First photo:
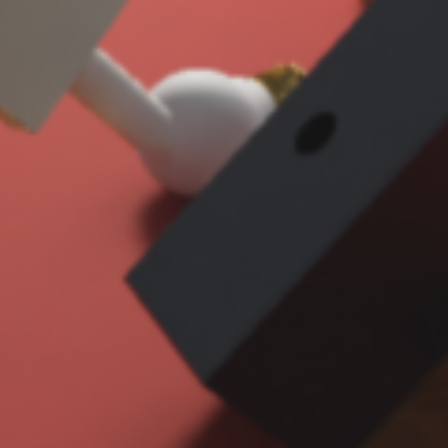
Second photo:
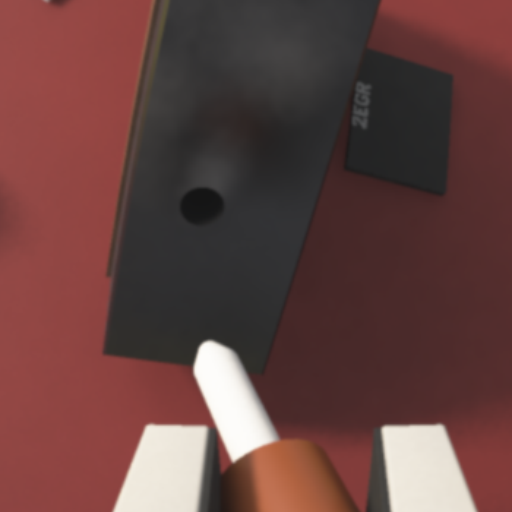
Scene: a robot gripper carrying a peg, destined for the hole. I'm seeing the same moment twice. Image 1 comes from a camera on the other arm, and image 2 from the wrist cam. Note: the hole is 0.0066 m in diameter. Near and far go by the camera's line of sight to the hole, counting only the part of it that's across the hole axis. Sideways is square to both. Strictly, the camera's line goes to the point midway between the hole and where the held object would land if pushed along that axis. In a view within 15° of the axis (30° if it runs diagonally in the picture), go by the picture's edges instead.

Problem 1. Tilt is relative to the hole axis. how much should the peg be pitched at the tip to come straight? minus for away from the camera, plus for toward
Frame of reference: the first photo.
+14°
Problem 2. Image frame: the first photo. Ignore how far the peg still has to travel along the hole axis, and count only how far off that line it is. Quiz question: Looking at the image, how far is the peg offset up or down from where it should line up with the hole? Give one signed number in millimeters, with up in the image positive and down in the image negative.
-12.3 mm
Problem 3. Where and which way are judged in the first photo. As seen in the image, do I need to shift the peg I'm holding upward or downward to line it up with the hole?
upward
